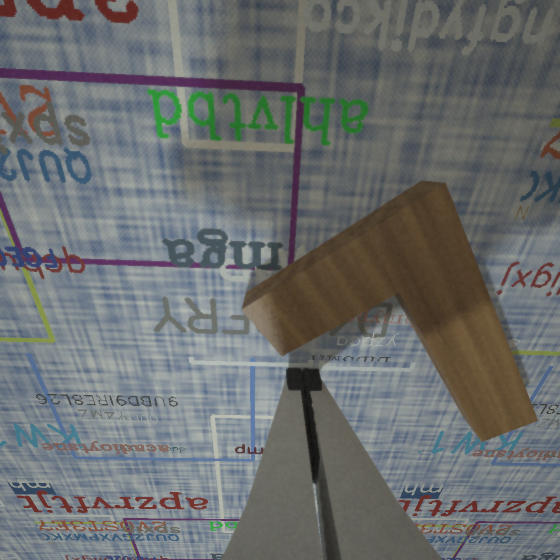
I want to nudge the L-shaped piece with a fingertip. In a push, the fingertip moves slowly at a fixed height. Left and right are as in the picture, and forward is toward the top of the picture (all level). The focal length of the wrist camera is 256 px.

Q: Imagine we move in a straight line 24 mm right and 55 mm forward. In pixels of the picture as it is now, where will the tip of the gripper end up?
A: (388, 238)

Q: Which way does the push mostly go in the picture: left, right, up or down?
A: up

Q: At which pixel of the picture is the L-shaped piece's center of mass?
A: (418, 322)

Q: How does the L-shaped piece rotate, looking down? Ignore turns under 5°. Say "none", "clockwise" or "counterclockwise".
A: clockwise
